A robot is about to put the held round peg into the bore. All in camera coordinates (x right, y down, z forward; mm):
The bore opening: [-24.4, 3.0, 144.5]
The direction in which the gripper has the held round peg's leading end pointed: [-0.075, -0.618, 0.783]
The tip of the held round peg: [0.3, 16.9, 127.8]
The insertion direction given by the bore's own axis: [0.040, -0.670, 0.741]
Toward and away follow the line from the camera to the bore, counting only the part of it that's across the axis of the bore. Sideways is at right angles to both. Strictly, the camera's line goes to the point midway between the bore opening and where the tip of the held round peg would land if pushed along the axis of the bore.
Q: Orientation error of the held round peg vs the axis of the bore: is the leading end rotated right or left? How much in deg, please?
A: left, 6°
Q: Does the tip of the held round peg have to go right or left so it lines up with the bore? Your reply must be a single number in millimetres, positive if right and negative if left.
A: -25.1
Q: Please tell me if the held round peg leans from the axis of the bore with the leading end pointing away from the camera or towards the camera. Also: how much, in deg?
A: away, 5°
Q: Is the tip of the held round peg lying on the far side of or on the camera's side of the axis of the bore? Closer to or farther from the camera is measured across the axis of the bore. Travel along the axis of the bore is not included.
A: camera's side
